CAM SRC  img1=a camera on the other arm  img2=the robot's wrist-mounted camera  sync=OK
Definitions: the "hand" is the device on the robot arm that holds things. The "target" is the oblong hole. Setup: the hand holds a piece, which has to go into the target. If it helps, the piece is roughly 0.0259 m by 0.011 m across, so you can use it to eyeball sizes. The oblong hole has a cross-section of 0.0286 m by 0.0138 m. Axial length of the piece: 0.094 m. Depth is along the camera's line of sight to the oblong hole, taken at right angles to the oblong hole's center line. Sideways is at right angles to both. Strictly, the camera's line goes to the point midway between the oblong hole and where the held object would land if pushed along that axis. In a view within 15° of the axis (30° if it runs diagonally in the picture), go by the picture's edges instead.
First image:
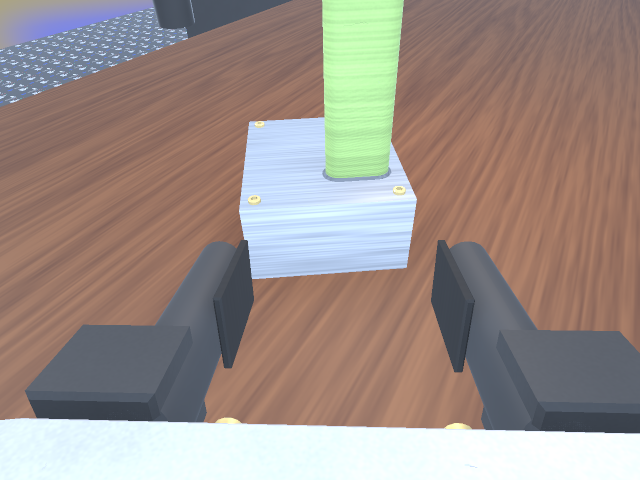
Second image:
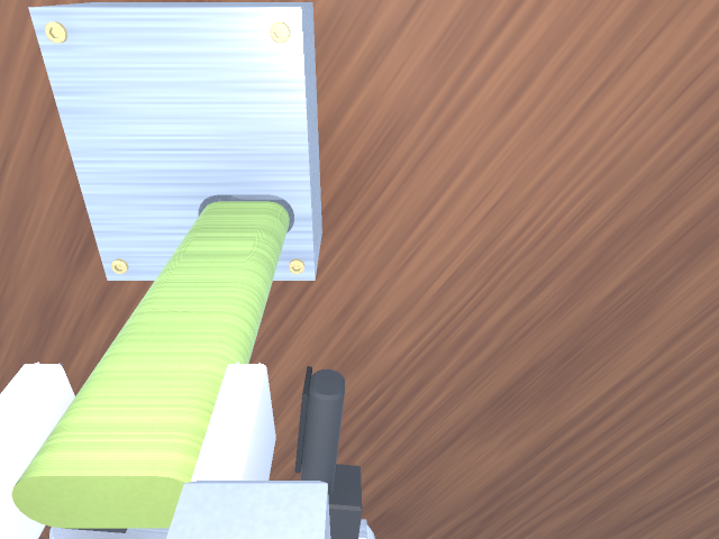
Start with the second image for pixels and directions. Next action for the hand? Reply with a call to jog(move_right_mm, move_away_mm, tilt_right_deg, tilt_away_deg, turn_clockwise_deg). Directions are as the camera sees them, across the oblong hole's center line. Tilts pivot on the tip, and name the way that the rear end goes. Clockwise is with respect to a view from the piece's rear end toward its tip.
jog(-0.1, -0.3, 0, 0, 0)
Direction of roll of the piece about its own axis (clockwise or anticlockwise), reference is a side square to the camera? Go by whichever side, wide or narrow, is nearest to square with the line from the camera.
anticlockwise
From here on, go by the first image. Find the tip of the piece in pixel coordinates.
(356, 169)
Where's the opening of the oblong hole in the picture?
(356, 171)
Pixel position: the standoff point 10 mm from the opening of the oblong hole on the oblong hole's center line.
(357, 150)
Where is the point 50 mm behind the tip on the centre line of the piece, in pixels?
(361, 39)
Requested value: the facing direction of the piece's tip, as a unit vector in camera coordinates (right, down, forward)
[0.03, 0.76, 0.65]
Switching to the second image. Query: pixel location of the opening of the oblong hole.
(246, 216)
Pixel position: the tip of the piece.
(245, 219)
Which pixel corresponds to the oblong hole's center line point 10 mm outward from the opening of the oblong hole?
(239, 231)
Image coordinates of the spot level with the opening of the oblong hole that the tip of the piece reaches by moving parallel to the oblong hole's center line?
(246, 217)
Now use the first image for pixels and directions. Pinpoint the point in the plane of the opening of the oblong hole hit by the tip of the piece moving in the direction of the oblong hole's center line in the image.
(356, 172)
